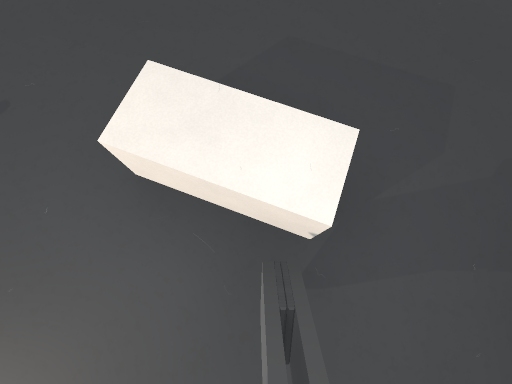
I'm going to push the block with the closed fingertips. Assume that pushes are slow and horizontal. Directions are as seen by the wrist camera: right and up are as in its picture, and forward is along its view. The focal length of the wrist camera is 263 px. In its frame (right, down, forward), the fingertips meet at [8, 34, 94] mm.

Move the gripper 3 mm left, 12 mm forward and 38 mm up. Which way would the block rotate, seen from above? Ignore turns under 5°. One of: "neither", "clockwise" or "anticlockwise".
anticlockwise

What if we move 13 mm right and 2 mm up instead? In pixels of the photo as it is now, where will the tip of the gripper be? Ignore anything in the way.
[313, 279]
